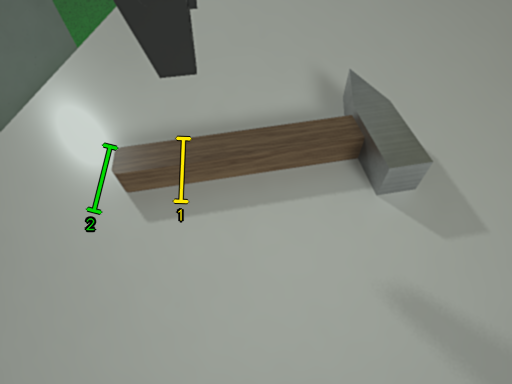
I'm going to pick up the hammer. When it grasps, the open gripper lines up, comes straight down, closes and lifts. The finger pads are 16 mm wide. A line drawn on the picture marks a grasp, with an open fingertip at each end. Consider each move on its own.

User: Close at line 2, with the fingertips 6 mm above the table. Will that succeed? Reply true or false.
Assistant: false

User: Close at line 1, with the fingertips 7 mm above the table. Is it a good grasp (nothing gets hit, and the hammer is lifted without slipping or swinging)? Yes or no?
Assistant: No
